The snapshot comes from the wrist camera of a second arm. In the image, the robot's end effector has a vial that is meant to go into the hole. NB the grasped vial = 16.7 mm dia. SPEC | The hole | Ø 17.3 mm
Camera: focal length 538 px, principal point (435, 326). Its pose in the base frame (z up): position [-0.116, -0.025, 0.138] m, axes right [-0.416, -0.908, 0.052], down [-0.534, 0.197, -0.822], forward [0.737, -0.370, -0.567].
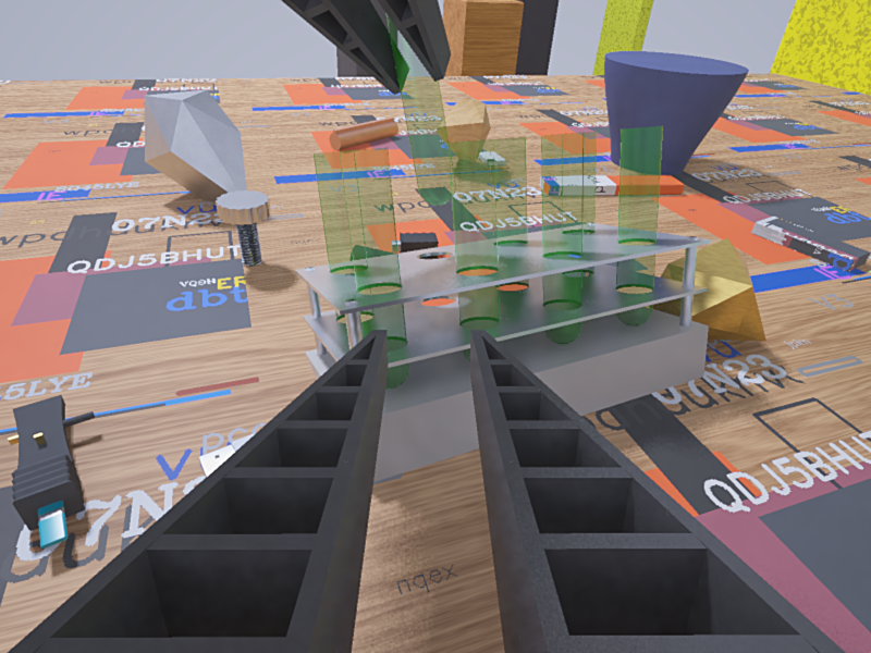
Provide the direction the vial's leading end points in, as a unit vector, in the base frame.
[-0.40, -0.06, -0.91]
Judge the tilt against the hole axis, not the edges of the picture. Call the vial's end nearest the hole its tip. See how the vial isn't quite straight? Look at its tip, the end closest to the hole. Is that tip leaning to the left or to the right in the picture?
Right
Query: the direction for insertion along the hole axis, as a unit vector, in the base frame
[-0.30, 0.00, -0.95]
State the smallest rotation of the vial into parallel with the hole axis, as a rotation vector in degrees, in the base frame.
[4, -6, -1]
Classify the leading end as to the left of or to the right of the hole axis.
Right
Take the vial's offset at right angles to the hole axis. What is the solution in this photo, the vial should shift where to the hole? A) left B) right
A
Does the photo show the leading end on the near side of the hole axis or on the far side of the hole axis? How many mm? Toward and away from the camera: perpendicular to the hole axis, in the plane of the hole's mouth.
Hard to tell from this view: somewhere between 12.0 mm to the near side and 0.0 mm. A closer look or another angle would help.
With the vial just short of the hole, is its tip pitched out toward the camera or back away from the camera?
Out toward the camera
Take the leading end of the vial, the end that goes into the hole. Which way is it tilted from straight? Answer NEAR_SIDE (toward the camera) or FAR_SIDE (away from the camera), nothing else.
NEAR_SIDE
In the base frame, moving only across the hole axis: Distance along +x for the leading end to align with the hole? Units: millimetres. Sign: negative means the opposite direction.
+6.6
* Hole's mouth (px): (434, 255)
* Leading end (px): (440, 204)
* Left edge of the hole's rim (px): (416, 256)
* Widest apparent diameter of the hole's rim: 37 px
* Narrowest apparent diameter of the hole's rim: 7 px
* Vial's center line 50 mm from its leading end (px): (419, 84)
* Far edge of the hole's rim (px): (434, 251)
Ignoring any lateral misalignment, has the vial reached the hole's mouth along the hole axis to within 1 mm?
No
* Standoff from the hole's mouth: 23.6 mm
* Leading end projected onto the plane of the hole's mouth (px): (443, 257)
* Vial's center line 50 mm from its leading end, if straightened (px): (431, 81)
